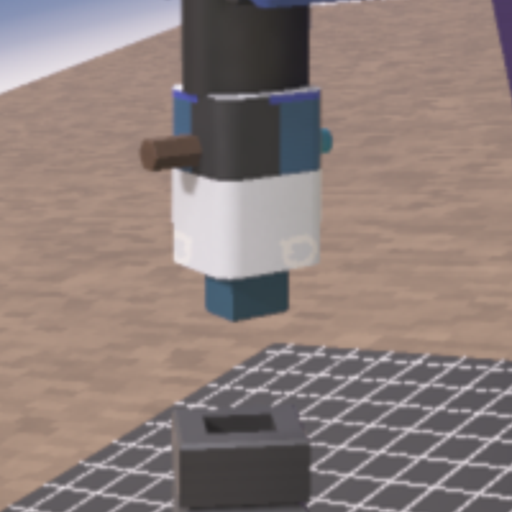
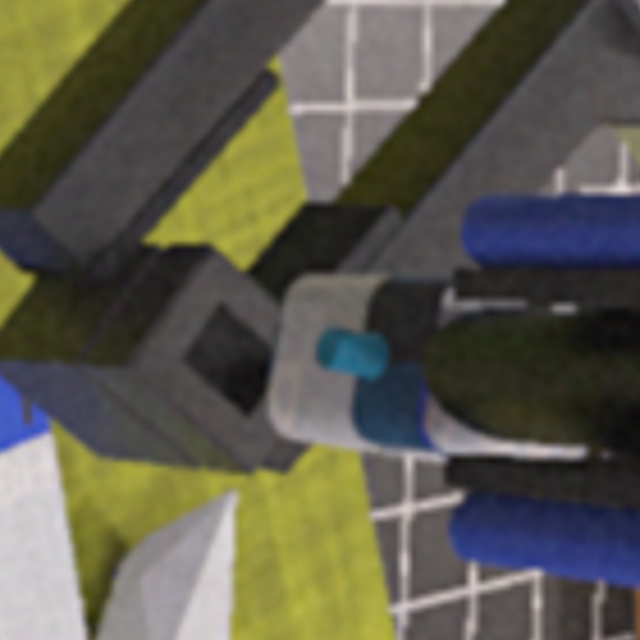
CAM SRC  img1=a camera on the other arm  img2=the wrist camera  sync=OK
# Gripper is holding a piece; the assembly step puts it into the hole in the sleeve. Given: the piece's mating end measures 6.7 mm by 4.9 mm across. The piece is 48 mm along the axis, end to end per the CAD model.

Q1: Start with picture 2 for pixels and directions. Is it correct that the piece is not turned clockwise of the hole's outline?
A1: Yes
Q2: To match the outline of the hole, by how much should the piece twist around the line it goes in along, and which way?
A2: Clockwise, 28°.
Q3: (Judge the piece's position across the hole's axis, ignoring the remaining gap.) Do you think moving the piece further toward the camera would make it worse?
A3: Yes
